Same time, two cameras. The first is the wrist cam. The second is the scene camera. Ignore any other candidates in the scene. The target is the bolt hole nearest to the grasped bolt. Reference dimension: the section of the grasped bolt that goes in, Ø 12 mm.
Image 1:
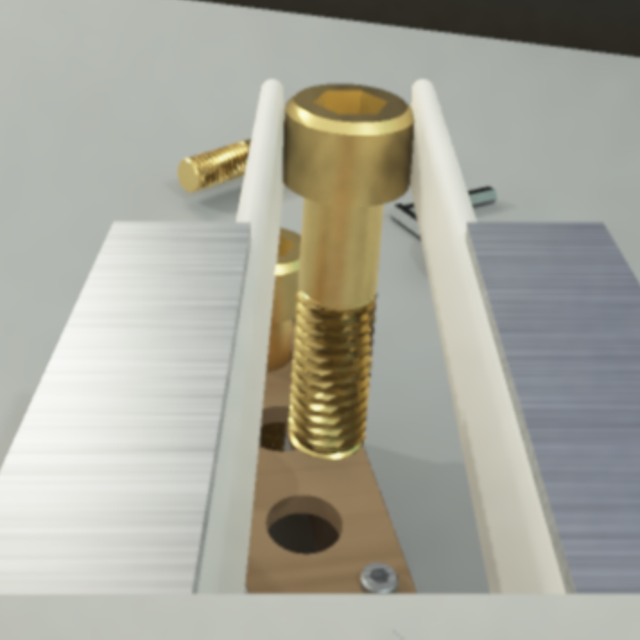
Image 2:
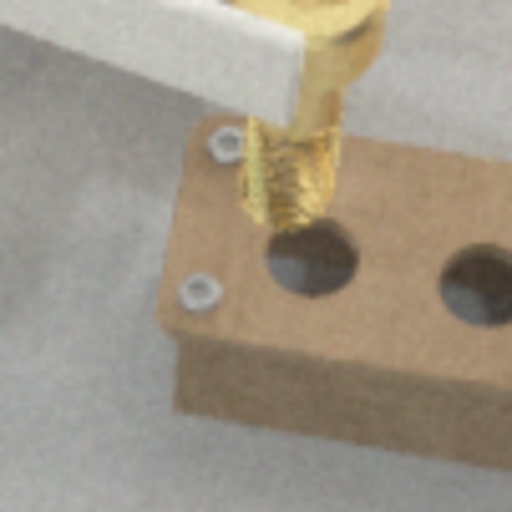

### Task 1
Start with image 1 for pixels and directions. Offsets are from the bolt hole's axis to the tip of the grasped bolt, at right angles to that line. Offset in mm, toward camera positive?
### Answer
4 mm

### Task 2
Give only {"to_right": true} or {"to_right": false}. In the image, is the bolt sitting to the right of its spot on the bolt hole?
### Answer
{"to_right": true}

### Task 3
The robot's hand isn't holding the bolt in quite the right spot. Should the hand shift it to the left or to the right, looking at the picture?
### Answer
It should shift it to the left.
